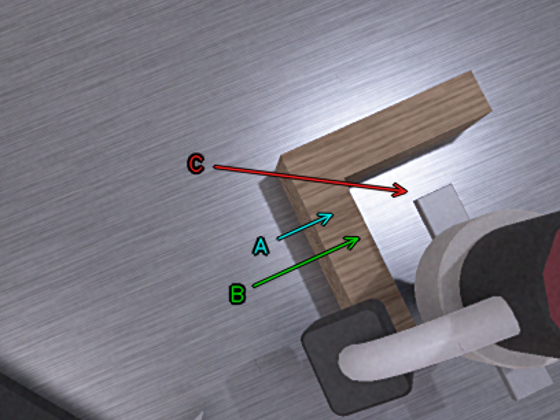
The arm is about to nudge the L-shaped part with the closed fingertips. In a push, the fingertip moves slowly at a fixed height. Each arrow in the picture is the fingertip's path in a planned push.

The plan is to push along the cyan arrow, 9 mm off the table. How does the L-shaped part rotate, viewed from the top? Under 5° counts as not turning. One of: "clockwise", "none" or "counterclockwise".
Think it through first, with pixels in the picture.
The push goes from (278, 238) to (330, 214).
In the picture, it goes mostly right.
The center of mass is at (367, 195). Projected to the push's height, it's at (363, 198).
The push's line passes through the center of mass.
Pushing right, through the center of mass, slides it with almost no turn.
Answer: none
